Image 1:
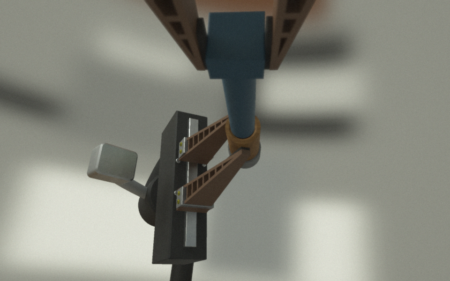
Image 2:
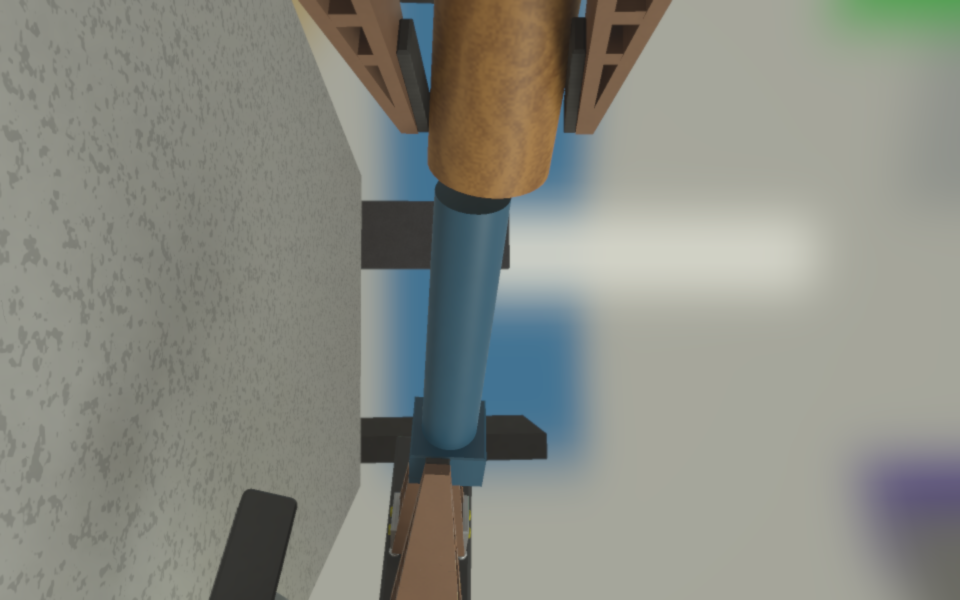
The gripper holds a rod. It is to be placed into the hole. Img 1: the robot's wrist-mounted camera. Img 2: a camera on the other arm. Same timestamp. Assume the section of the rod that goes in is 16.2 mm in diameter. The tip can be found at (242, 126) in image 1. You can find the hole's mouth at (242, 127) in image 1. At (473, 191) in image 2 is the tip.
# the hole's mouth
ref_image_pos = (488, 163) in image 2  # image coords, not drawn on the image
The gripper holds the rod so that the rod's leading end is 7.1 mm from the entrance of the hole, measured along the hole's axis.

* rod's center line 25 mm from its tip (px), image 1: (241, 111)
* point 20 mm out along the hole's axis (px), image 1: (242, 115)
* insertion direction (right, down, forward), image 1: [0.08, 0.32, 0.95]
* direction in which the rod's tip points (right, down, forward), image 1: [0.08, 0.31, 0.95]
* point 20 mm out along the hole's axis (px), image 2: (479, 241)
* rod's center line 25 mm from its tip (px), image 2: (464, 281)
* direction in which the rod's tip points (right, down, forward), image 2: [0.09, -0.73, -0.68]
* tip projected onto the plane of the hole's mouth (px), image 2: (476, 162)
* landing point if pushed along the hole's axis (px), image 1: (242, 130)
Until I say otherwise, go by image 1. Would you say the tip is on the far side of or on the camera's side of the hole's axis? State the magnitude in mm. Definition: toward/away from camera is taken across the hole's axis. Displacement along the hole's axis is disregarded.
2.4 mm to the camera's side
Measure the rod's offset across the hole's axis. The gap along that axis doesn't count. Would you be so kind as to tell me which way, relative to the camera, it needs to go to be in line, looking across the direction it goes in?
Away from the camera
